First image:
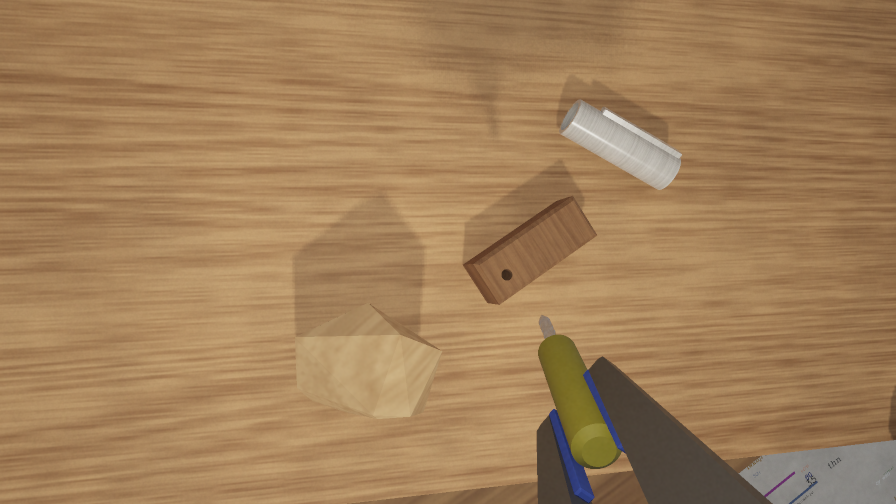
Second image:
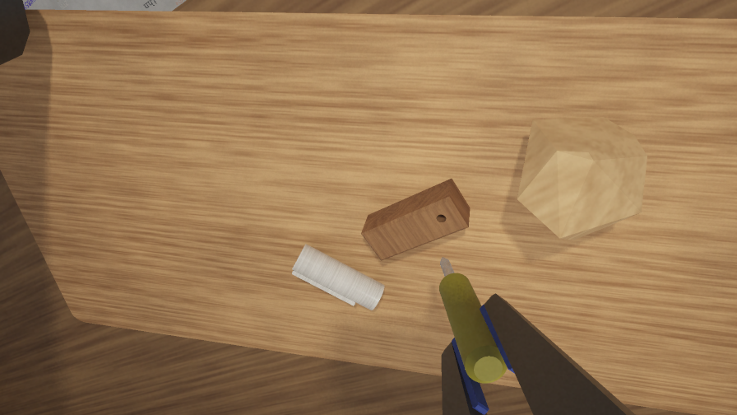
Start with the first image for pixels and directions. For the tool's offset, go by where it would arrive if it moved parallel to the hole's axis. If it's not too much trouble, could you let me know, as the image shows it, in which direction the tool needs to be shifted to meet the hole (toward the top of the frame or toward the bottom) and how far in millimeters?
Toward the top of the frame, 15 mm
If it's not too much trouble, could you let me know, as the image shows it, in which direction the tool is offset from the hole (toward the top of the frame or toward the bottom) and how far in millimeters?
Toward the bottom of the frame, 15 mm
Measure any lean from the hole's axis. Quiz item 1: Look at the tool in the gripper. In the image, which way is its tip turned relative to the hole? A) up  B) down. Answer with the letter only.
A
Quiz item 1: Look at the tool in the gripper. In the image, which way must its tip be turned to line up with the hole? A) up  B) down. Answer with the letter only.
B
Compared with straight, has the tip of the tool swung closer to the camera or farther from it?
farther
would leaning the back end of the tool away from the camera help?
yes
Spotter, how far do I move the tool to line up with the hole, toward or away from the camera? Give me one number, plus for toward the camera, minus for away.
-3 mm
